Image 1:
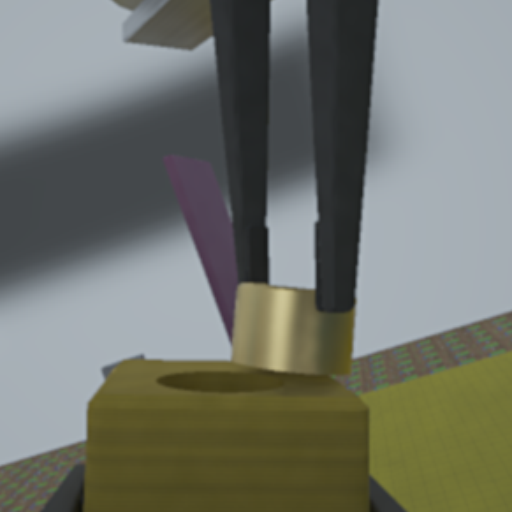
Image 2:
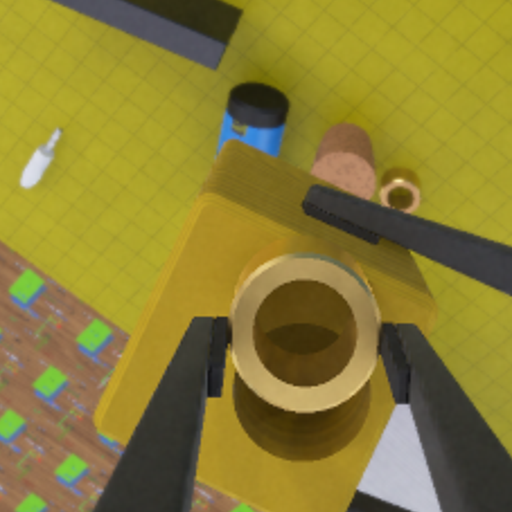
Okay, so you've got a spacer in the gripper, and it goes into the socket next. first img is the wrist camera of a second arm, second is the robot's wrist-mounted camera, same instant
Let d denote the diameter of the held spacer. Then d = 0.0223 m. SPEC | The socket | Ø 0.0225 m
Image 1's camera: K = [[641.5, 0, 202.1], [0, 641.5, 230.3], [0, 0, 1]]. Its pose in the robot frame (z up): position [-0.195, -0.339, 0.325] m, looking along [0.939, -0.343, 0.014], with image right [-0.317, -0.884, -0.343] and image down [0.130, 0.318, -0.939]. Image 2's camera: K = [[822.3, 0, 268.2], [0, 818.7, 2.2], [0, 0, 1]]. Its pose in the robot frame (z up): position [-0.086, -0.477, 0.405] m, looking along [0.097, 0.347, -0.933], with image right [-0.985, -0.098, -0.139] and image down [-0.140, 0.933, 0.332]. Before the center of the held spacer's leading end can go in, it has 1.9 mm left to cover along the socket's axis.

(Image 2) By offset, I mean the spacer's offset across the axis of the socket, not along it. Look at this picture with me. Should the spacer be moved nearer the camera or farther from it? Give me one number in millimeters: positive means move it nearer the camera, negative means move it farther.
-14.7 mm
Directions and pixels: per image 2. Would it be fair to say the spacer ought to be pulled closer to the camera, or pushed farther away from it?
pushed
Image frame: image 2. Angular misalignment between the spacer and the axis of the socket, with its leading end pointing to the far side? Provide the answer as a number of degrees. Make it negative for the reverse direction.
5
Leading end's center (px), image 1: [290, 365]
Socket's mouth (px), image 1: [219, 381]
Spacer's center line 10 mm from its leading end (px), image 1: [294, 311]
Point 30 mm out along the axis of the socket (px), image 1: [222, 210]
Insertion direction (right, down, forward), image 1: [-0.02, 1.00, -0.07]
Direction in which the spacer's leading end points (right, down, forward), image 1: [-0.10, 0.99, -0.10]
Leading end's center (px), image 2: [302, 306]
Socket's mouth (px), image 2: [301, 392]
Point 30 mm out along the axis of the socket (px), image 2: [305, 502]
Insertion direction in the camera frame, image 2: [0.02, 0.01, 1.00]
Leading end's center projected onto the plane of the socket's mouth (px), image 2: [302, 302]
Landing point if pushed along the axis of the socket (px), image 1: [290, 376]
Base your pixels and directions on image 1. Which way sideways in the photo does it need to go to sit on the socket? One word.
left
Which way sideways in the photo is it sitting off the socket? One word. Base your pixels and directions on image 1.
right
